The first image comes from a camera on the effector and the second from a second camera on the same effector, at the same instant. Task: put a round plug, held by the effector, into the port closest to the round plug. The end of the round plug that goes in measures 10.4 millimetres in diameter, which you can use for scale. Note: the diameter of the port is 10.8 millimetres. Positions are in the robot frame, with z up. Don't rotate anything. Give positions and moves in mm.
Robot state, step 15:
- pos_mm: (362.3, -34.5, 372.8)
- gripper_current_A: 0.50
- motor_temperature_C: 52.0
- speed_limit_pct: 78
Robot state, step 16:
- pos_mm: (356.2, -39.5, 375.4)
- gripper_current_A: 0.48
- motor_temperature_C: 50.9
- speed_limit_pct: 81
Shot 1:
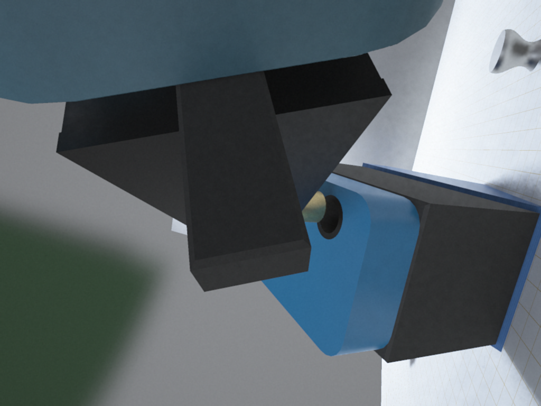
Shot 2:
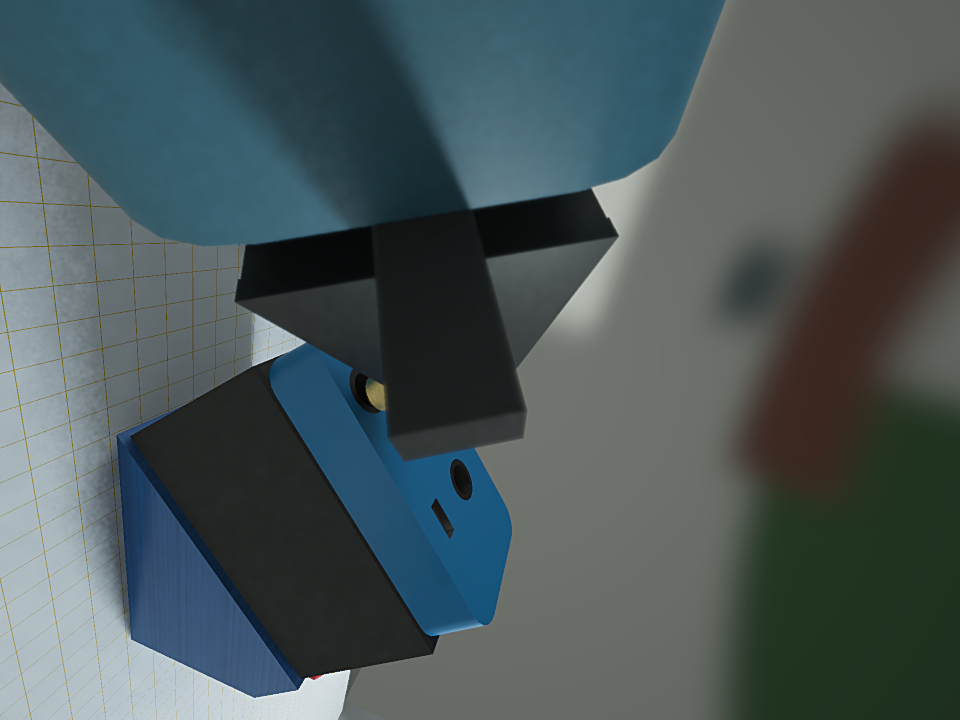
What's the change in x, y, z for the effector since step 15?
(-6.1, -5.0, 2.6)
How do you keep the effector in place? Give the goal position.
(356.2, -39.5, 375.4)
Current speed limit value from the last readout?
81%
